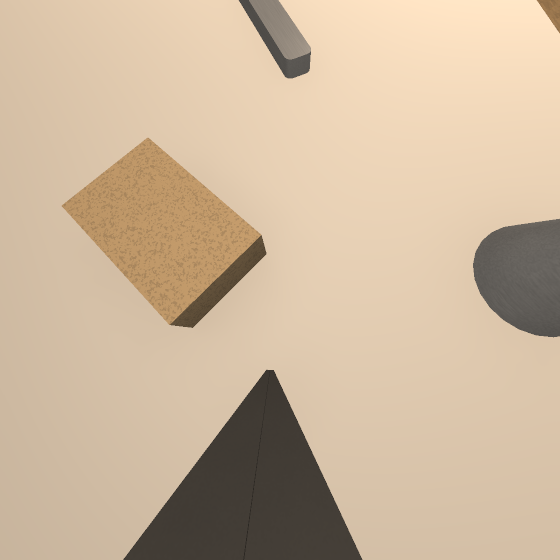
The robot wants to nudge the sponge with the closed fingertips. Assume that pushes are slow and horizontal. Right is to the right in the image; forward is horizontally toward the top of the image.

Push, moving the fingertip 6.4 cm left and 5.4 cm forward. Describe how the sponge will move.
It slides, and turns clockwise by about 15° (seen from above).

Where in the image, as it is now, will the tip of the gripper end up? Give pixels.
(160, 271)

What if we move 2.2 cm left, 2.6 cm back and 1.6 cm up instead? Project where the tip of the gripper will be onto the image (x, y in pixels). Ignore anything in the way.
(213, 446)

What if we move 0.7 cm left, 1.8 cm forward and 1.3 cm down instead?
(261, 335)

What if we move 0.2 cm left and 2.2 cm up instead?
(260, 380)
